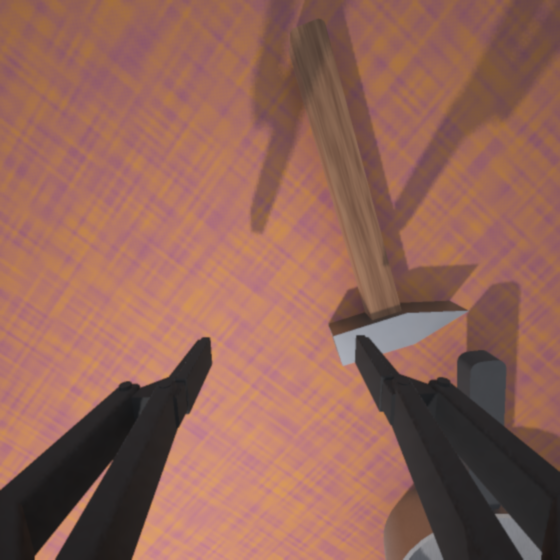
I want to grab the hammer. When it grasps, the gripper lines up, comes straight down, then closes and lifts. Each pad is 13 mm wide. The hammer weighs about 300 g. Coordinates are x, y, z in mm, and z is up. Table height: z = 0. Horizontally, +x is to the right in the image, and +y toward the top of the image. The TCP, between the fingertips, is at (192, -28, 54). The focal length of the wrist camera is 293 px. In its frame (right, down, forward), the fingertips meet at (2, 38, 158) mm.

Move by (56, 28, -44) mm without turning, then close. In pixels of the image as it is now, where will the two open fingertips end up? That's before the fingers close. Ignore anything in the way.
(309, 281) and (426, 279)

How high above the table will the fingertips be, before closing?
10 mm

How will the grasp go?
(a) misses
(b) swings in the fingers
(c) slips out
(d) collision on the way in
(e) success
e

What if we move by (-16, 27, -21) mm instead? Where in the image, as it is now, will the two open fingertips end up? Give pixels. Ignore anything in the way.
(190, 292) and (321, 290)

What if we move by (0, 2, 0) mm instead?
(211, 347) and (355, 345)

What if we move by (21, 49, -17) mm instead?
(252, 255) and (390, 253)

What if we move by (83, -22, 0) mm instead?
(363, 387) and (503, 385)

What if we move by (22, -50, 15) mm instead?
(251, 451) and (398, 450)

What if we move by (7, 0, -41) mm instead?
(236, 323) and (350, 321)

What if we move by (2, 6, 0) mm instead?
(214, 341) and (359, 339)
